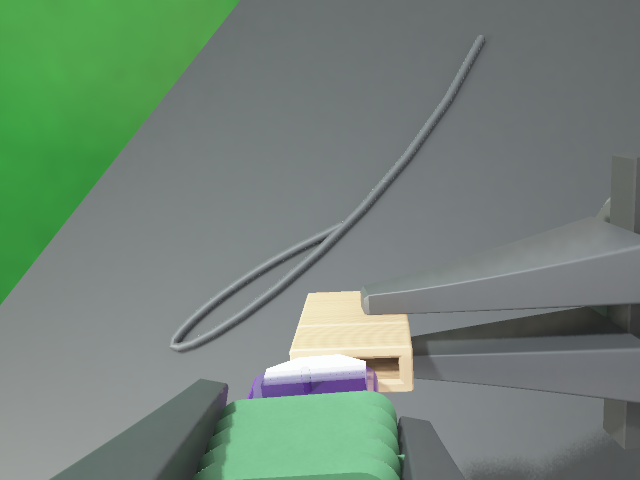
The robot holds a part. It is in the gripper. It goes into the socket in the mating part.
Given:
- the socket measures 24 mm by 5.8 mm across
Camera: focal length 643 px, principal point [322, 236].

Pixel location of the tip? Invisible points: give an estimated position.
[319, 360]
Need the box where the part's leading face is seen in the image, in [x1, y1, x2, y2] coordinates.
[299, 354, 340, 366]
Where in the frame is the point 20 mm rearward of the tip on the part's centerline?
[312, 398]
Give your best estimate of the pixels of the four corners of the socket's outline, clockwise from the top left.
[303, 362], [399, 359], [400, 380], [305, 383]
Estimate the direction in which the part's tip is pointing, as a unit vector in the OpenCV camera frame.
[0.07, -0.24, 0.97]
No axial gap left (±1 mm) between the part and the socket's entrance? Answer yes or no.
Yes
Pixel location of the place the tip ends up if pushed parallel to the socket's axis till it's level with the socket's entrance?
[319, 359]
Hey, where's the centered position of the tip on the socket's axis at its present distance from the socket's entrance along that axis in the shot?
[351, 371]
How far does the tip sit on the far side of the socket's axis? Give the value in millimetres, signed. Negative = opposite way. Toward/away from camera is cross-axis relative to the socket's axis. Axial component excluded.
-2
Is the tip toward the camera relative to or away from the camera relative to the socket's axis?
Toward
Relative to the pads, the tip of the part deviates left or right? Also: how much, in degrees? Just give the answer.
1° left
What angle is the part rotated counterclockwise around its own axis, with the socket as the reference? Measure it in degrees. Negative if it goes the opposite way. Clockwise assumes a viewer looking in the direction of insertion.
3
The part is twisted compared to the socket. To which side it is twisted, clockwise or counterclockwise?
Counterclockwise
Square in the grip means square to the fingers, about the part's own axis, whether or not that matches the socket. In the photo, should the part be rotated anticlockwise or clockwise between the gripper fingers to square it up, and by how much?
It should be rotated 16° clockwise between the fingers.
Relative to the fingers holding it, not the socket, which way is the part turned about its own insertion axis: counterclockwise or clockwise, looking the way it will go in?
Counterclockwise
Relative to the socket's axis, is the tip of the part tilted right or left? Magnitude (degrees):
0°
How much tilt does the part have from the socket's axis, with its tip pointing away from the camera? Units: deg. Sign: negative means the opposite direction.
0
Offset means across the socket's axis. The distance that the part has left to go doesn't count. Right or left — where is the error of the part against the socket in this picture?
Left
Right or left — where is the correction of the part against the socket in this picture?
Right
